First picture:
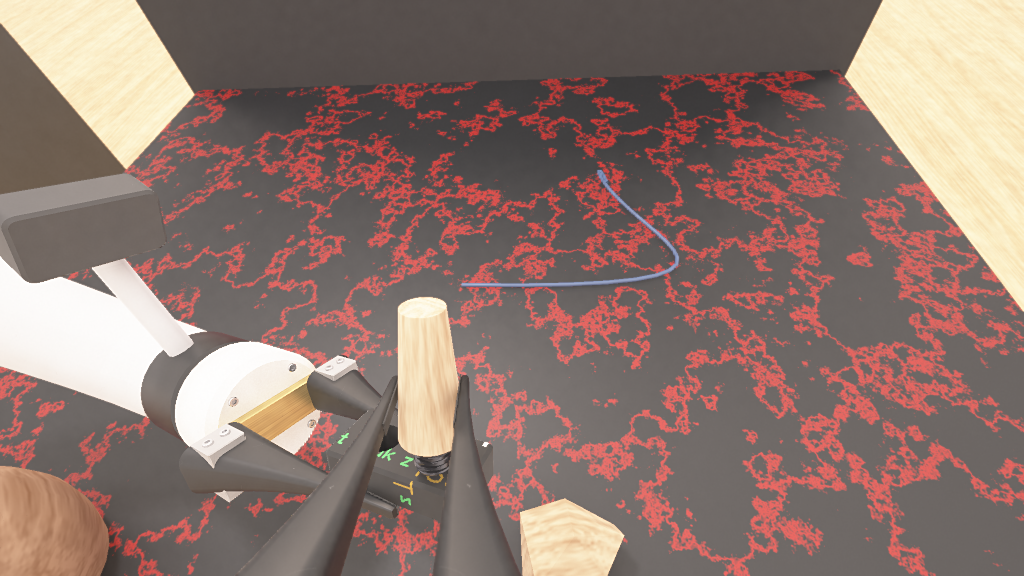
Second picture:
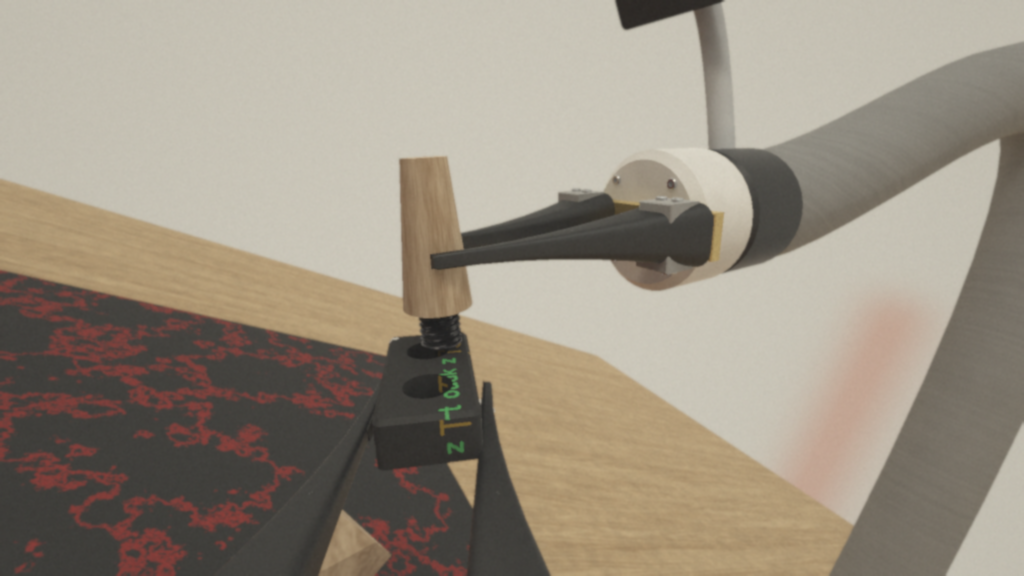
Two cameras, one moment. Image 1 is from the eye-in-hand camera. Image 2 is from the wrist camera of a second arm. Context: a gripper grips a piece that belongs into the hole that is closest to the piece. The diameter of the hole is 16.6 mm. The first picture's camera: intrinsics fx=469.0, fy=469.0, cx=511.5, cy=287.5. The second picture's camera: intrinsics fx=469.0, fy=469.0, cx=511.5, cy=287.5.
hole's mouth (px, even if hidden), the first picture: (440, 456)
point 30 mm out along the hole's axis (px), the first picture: (435, 398)
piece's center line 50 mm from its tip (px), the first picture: (426, 355)
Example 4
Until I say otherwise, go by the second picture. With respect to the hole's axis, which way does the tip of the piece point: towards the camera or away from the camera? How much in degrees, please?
0°
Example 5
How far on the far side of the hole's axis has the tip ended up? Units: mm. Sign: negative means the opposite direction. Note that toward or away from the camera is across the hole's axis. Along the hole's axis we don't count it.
0.6
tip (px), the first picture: (434, 461)
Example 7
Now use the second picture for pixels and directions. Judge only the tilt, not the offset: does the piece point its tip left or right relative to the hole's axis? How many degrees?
right, 1°
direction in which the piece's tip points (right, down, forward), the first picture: [-0.01, 0.92, 0.40]
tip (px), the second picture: (441, 342)
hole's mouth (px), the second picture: (428, 350)
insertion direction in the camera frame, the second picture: [0.02, 0.96, 0.29]
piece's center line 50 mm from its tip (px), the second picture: (428, 213)
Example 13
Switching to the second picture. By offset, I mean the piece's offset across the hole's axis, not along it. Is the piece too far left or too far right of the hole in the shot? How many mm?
Right, 5.4 mm
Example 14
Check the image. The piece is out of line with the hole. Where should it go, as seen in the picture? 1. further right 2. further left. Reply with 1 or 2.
2
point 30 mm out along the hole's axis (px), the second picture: (422, 275)
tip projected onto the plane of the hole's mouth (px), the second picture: (442, 348)
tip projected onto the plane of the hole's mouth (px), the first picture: (435, 466)
